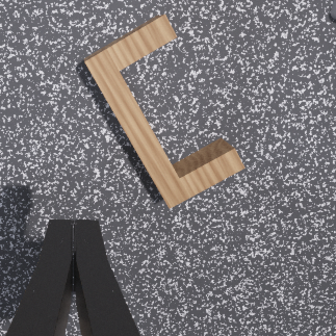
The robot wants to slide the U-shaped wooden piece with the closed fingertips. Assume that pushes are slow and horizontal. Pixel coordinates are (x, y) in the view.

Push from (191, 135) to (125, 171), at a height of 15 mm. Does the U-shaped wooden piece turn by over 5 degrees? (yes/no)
yes
